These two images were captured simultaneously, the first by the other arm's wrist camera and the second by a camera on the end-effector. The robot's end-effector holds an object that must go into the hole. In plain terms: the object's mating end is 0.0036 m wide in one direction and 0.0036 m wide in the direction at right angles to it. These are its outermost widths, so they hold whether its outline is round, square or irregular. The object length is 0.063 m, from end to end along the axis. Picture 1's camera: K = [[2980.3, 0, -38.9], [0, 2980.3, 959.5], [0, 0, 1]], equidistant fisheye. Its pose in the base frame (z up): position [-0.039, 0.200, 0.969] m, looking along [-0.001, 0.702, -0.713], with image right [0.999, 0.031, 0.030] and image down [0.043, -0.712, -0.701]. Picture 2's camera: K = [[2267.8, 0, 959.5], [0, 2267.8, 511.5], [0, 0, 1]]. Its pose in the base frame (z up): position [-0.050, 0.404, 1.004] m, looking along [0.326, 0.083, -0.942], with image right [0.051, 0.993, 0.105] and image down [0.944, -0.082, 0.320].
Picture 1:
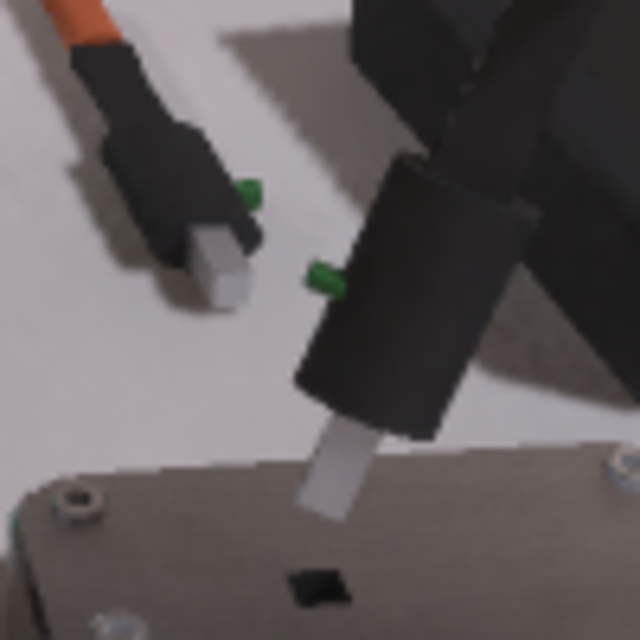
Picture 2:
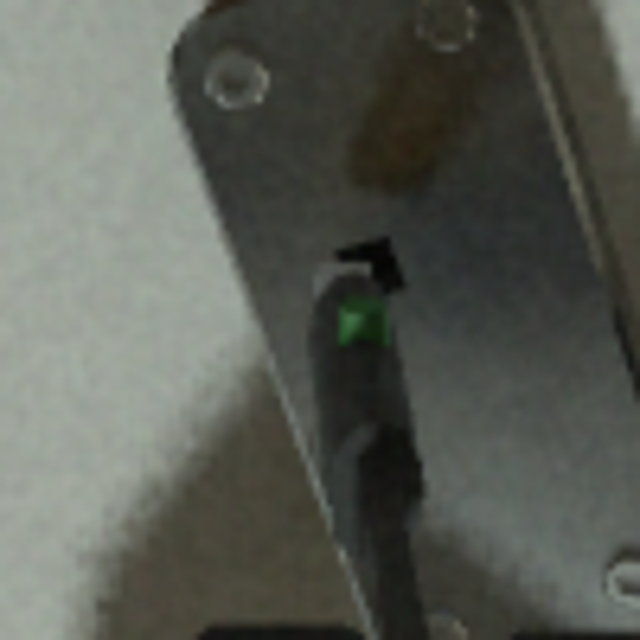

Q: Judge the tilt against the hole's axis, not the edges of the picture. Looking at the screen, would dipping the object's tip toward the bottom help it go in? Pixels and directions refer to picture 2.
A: Yes

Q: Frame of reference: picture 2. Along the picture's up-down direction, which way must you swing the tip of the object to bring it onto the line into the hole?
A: Downward

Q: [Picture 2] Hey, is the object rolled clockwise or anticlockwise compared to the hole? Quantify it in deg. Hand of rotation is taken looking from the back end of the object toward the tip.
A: Unclear from this view: somewhere between 42 degrees clockwise and 11 degrees clockwise. I'd look again from closer, or from another side.

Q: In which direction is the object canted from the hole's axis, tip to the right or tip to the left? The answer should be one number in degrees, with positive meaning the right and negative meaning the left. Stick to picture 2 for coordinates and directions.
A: -11

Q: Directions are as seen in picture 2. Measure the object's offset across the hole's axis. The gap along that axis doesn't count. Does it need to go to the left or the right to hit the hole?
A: right

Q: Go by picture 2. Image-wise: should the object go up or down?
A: Down

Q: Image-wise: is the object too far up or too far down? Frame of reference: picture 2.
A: Too far up
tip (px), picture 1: (319, 503)
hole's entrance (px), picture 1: (318, 587)
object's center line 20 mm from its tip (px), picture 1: (430, 266)
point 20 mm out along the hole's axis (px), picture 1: (348, 366)
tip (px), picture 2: (342, 284)
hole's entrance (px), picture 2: (370, 269)
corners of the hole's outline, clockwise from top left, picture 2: (334, 250), (388, 236), (406, 288), (353, 303)
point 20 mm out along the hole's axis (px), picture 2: (329, 335)
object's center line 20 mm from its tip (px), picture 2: (367, 437)
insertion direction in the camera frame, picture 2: [-0.10, -0.32, 0.94]
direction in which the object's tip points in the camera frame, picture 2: [-0.29, -0.57, 0.77]
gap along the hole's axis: 8.4 mm
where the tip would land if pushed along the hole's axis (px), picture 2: (359, 259)
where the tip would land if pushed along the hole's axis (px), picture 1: (307, 593)
